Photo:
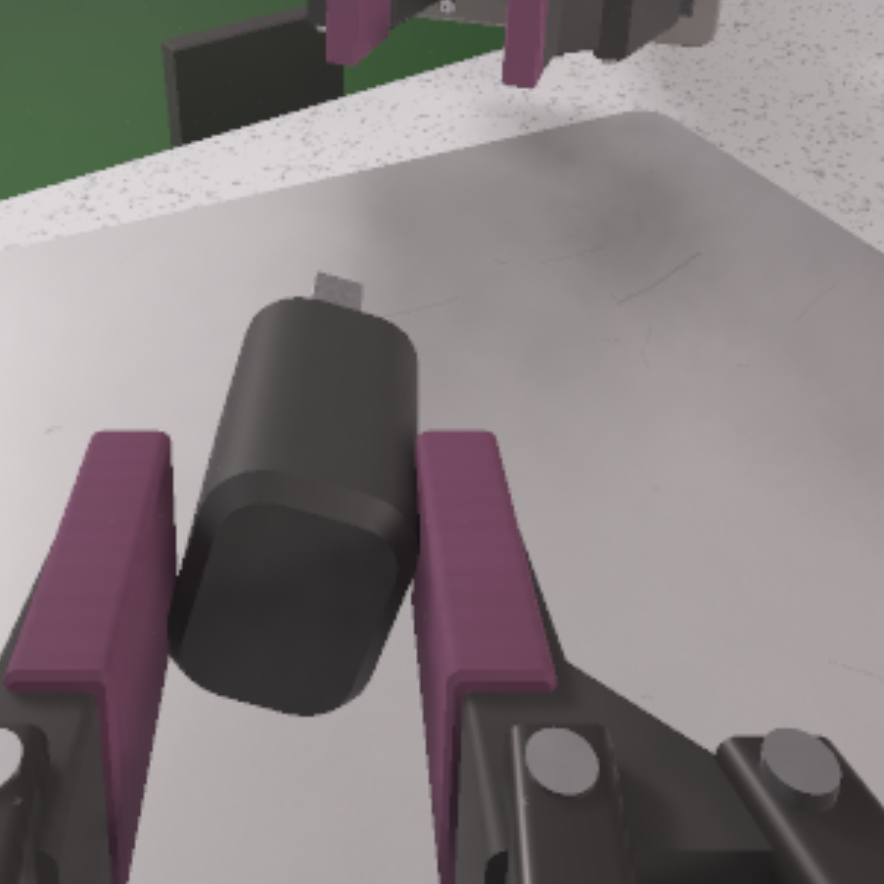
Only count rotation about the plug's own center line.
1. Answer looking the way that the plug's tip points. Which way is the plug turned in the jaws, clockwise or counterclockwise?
Clockwise
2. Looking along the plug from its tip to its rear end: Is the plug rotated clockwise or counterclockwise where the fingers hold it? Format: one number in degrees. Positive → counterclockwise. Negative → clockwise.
16
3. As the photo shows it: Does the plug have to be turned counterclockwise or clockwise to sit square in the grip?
Counterclockwise
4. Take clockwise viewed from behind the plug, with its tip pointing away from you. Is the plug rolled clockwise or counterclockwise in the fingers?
Clockwise
